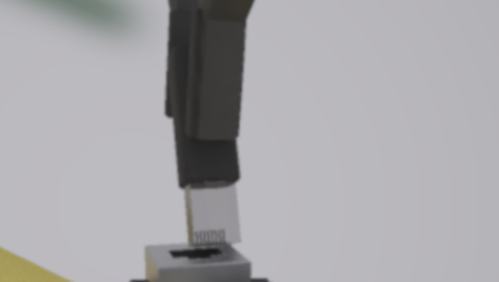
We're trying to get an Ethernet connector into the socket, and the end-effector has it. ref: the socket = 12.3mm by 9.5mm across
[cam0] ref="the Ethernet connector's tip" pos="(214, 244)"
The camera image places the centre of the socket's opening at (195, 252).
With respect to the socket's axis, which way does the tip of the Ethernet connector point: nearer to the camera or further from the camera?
Nearer

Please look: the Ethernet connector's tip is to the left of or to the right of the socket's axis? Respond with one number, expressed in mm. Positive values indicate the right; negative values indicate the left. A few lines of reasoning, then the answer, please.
Tip at (214, 244), socket at (195, 252)
Gap along the axis ≈ 1.1 mm
Pushed straight in, it lands at (214, 249)
Its miss has a component of 19.3 px to the right
Scale that way ≈ 4.13 px/mm
Offset = 19.3 / 4.13 = 4.7 mm
Final answer: +4.7

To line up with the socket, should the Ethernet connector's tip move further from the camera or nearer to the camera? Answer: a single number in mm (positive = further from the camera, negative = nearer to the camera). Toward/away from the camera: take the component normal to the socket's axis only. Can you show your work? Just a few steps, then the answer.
Tip at (214, 244), socket at (195, 252)
Gap along the axis ≈ 1.1 mm
Pushed straight in, it lands at (214, 249)
Its miss has a component of 3.4 px further from the camera
Scale that way ≈ 1.05 px/mm
Offset = 3.4 / 1.05 = 3.2 mm
Final answer: -3.2

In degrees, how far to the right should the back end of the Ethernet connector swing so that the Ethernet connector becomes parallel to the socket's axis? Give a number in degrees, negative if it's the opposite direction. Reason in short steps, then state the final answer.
Tip at (214, 244)
20 mm back along its center line: (207, 164)
If it were straight, that would be at (214, 163)
The difference has a component of 6.5 px to the left
At about 4.1 px/mm, that's 6.5 / 4.1 = 1.6 mm
Its back end leans asin(1.6 / 20) = 5° that way, so its tip points to the right
Final answer: +5

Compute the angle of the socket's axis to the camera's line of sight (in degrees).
75

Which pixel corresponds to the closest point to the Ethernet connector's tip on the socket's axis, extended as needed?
(195, 248)
